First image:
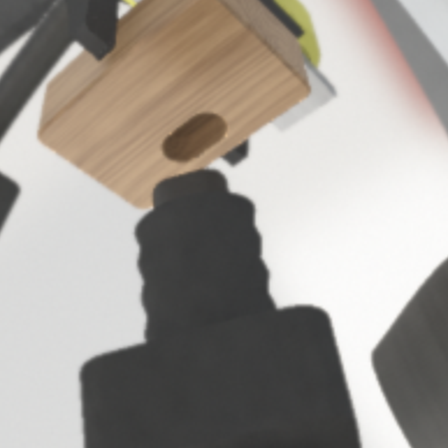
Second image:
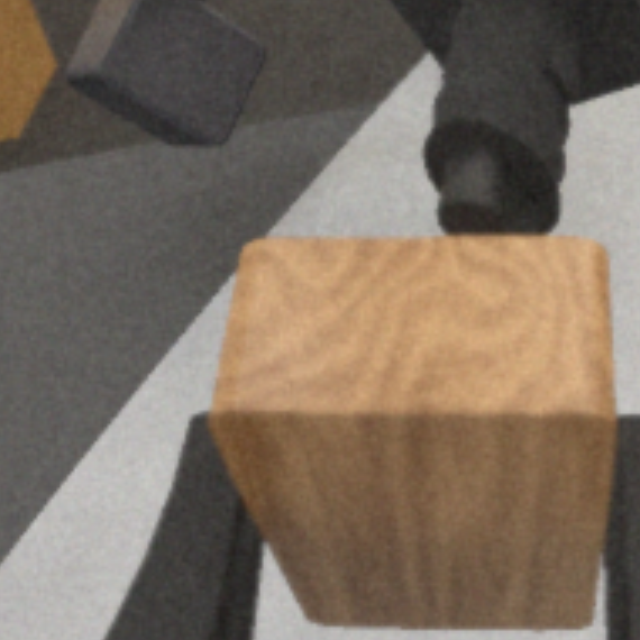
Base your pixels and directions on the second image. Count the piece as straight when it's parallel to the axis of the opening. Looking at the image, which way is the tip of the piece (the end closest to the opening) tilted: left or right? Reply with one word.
left

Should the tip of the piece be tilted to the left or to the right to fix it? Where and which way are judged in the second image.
The tip should be tilted to the right.

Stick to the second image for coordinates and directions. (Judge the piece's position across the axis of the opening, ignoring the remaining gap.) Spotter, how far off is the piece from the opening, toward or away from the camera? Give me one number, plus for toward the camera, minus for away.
-1.7 mm

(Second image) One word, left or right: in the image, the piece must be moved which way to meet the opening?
right
